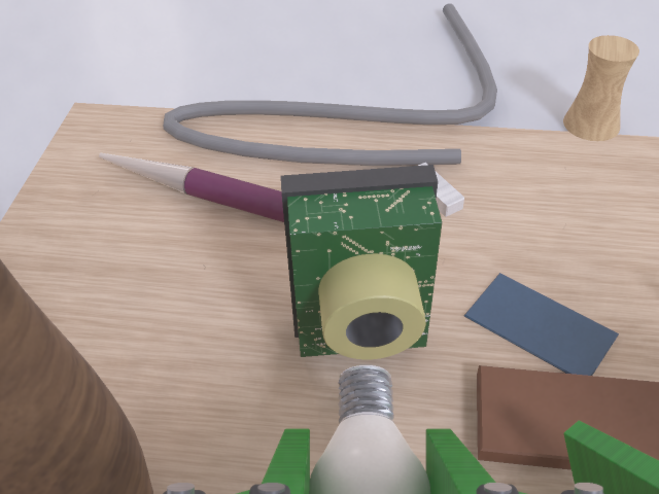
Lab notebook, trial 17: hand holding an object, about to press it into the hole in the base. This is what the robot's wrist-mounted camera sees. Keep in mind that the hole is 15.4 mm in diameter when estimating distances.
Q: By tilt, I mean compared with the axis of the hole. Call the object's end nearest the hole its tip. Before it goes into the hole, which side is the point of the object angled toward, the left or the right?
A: It's angled toward the right.

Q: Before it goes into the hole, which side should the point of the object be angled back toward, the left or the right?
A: It should be angled back toward the left.

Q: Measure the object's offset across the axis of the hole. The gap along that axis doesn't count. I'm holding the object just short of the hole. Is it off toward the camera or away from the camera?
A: It's off away from the camera.

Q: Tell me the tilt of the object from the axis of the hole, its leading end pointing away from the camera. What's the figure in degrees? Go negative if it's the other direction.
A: -3
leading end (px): (365, 377)
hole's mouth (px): (374, 330)
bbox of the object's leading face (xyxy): [339, 363, 391, 390]
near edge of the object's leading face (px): (362, 363)
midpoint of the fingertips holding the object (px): (367, 478)
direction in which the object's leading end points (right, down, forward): [0.00, -0.77, 0.64]

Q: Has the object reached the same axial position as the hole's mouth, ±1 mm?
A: no
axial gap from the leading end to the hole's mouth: 12.8 mm
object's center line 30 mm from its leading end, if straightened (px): (380, 487)
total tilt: 6°
